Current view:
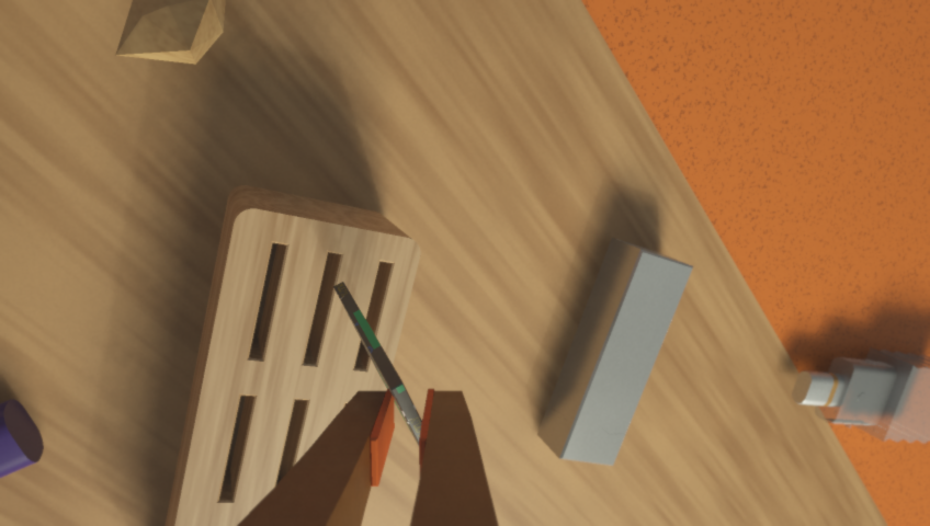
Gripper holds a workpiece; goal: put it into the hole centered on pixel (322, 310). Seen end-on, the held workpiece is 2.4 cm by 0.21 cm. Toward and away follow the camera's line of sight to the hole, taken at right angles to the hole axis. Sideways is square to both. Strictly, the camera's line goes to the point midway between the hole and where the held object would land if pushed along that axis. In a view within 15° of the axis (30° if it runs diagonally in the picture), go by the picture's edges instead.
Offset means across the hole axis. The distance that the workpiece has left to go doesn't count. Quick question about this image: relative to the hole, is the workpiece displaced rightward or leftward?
It's displaced rightward.
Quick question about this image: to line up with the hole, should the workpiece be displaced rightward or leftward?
It should be displaced leftward.
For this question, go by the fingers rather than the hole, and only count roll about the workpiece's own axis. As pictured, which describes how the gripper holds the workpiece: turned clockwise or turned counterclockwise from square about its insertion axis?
It's held turned counterclockwise from square.
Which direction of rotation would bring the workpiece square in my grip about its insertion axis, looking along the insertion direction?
Clockwise
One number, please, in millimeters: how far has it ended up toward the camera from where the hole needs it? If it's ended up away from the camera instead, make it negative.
-3 mm
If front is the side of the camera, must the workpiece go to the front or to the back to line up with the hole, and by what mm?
To the front, 3 mm.
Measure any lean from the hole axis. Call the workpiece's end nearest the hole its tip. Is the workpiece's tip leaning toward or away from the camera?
It's leaning toward the camera.
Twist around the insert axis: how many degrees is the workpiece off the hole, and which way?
38.4°, counterclockwise
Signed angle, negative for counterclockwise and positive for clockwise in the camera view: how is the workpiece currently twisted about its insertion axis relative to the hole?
-38.4°
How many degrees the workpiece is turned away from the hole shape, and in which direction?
38.4° counterclockwise
